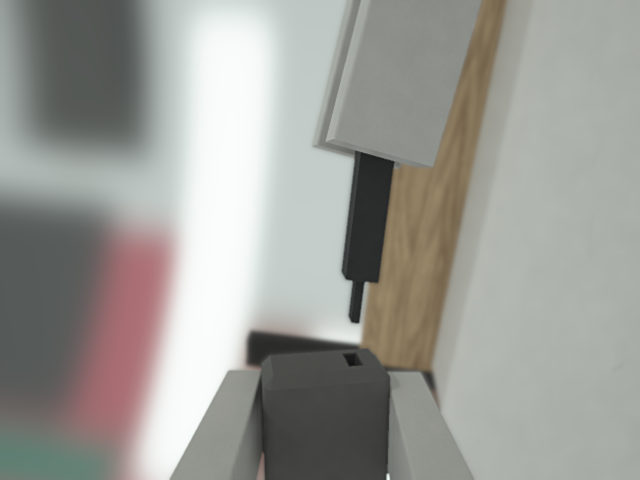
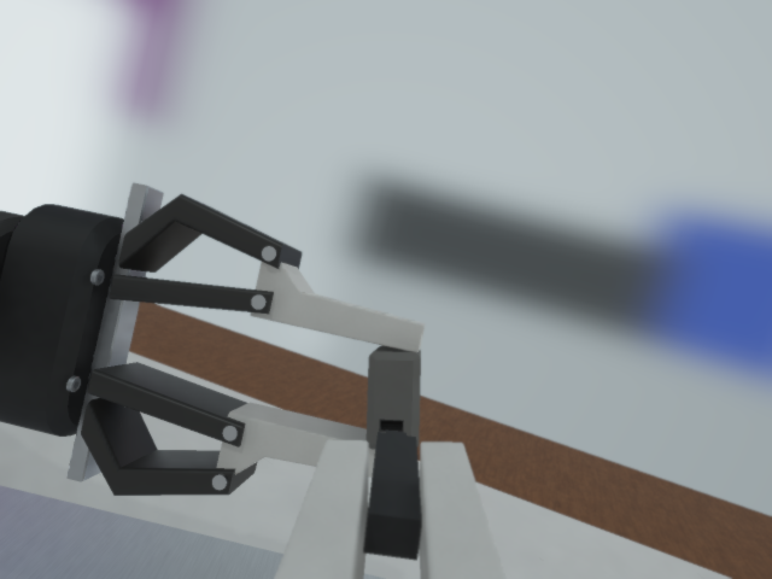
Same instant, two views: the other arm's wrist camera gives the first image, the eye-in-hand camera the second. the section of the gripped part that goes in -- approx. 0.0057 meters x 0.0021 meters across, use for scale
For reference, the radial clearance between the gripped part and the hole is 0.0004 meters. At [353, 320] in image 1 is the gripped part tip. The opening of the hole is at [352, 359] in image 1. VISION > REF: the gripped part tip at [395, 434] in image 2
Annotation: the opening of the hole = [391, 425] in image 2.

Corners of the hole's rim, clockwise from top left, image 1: [343, 354], [355, 353], [362, 364], [349, 365]
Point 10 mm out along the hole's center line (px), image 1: [353, 318]
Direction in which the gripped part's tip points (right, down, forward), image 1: [-0.11, 0.99, 0.12]
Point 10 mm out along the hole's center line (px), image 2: [389, 433]
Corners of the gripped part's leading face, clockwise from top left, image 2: [385, 429], [406, 432], [405, 439], [384, 437]
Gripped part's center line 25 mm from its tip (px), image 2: [394, 471]
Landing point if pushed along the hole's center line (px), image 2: [396, 428]
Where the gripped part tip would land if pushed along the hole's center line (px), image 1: [353, 356]
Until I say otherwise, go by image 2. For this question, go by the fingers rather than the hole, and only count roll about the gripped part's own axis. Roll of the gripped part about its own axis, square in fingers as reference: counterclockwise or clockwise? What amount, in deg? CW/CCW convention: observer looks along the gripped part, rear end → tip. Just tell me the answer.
7° clockwise
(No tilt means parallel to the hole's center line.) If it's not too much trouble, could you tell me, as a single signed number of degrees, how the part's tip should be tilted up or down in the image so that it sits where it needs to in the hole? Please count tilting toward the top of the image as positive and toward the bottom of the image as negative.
-7°
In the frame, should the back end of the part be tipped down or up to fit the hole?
up
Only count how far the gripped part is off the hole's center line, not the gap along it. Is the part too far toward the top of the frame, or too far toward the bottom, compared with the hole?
Too far toward the bottom
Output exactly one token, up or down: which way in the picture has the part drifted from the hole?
down
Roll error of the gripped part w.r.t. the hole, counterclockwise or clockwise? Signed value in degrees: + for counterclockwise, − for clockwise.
-6
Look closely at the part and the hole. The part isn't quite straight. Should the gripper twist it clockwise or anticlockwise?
anticlockwise
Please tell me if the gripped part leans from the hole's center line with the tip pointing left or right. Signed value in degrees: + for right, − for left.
-2
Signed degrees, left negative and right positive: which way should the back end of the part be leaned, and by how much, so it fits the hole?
-2°
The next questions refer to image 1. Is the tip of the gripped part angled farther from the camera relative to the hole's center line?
No
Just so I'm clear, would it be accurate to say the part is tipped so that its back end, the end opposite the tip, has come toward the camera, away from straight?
No
